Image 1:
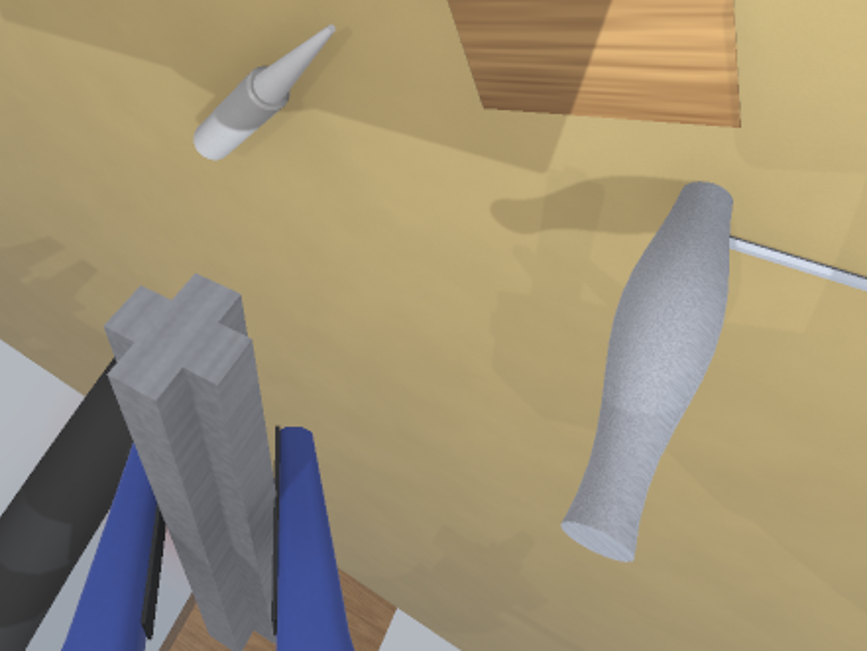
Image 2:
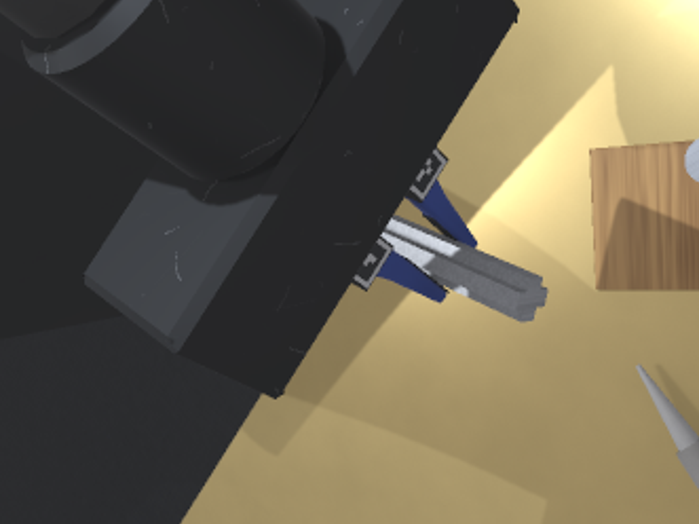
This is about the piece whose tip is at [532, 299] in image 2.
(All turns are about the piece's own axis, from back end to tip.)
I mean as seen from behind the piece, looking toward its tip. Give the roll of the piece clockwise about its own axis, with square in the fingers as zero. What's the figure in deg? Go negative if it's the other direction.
31
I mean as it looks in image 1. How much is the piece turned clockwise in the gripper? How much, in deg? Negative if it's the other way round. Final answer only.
31
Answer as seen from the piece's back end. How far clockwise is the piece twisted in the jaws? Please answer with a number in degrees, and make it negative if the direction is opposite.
31
